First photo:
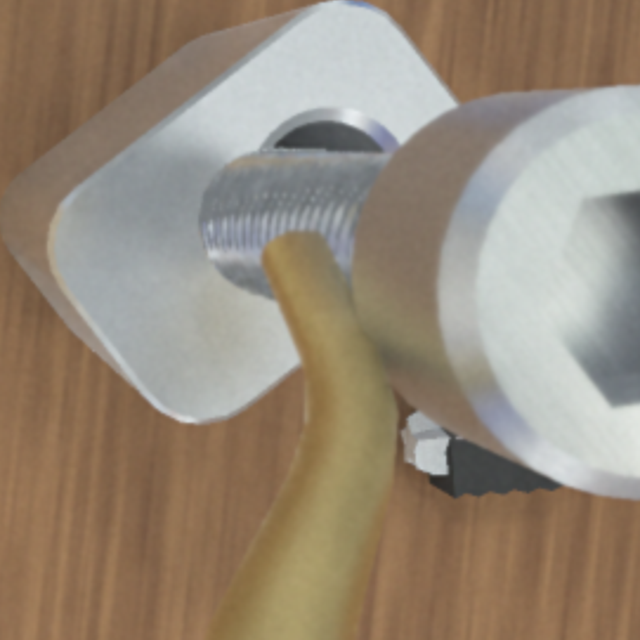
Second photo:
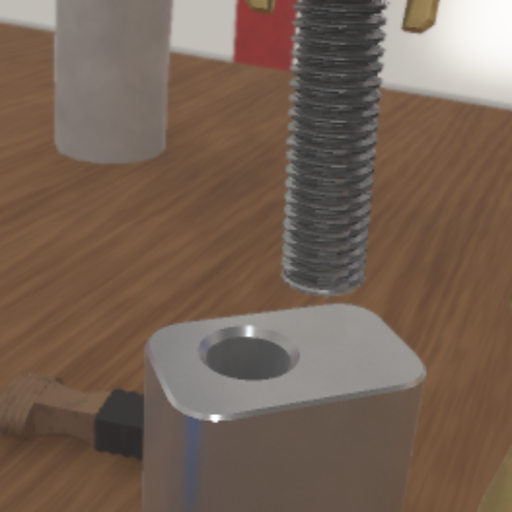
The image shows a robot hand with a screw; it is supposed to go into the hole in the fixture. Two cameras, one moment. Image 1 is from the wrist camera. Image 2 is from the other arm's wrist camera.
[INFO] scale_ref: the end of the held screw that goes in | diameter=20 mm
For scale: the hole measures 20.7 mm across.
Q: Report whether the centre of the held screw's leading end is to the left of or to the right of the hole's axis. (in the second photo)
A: Right
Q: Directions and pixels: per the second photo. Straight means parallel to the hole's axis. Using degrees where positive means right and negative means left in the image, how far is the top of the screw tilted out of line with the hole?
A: -2.1°
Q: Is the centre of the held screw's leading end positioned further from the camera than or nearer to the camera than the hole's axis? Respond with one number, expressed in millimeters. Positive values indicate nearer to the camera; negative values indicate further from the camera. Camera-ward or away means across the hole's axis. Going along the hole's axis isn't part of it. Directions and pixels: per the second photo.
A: +0.1
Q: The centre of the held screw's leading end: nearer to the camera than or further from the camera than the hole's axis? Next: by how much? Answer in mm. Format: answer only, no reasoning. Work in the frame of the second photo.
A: 0.1 mm nearer
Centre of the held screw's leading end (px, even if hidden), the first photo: (267, 221)
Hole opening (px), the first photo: (331, 189)
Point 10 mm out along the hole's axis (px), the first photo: (353, 192)
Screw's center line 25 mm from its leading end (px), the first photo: (332, 233)
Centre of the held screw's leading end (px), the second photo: (322, 278)
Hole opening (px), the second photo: (249, 351)
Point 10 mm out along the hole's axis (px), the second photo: (251, 315)
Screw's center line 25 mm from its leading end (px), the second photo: (329, 176)
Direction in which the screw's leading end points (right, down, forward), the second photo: [-0.05, 0.93, 0.38]
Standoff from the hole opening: 21.6 mm
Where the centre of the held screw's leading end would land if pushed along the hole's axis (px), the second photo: (313, 358)
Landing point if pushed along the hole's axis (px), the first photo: (227, 213)
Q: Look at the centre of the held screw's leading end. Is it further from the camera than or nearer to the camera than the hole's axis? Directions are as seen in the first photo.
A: Nearer
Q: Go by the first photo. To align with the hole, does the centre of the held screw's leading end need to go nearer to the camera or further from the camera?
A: Further
